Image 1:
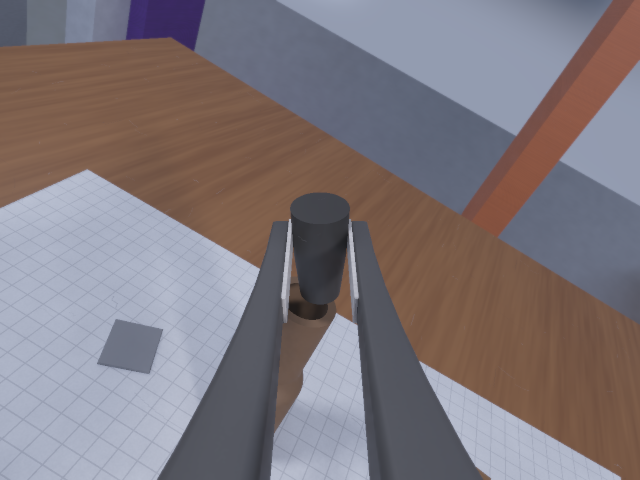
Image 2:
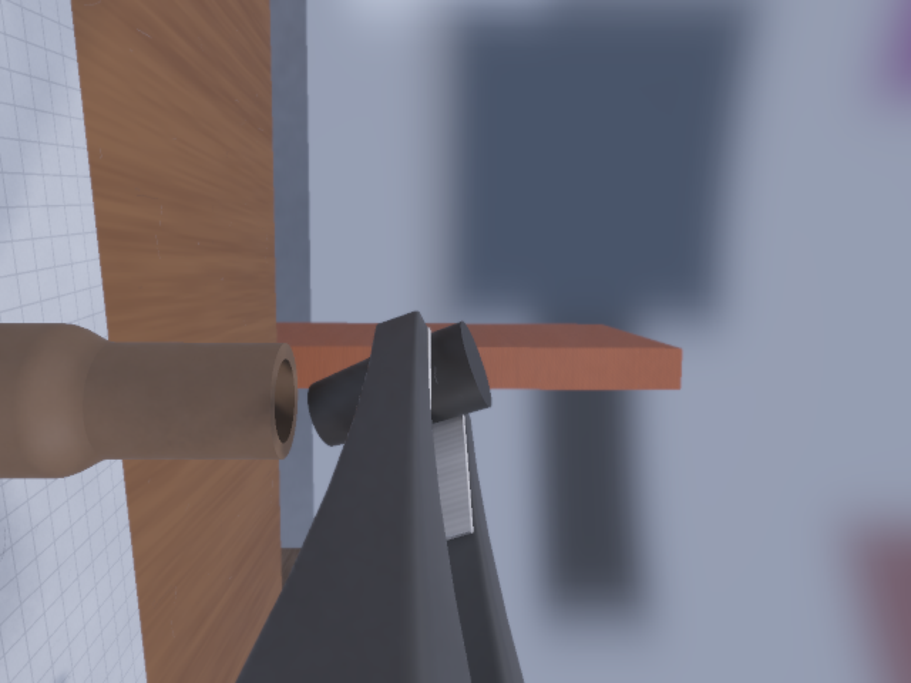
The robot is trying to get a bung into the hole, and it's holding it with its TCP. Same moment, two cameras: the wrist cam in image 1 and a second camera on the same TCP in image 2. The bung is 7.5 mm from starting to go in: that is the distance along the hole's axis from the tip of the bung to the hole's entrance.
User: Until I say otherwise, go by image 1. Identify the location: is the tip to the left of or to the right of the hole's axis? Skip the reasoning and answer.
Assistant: Right
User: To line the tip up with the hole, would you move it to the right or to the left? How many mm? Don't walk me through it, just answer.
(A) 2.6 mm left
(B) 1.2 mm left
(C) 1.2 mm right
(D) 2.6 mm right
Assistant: A
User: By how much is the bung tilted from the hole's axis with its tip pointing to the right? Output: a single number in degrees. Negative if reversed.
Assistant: 21
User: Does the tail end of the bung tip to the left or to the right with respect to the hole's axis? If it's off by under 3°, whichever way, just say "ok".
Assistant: Left
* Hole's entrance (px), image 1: (305, 300)
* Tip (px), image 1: (320, 290)
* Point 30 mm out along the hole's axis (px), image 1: (341, 233)
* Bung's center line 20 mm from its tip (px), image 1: (320, 240)
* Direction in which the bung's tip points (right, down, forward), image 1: [0.00, 0.81, 0.59]
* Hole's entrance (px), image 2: (285, 400)
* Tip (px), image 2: (323, 414)
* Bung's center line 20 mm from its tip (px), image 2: (418, 383)
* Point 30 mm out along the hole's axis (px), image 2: (439, 401)
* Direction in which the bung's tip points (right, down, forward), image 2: [-0.93, 0.32, 0.16]
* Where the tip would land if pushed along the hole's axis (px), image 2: (285, 414)
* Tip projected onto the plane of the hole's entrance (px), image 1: (311, 305)
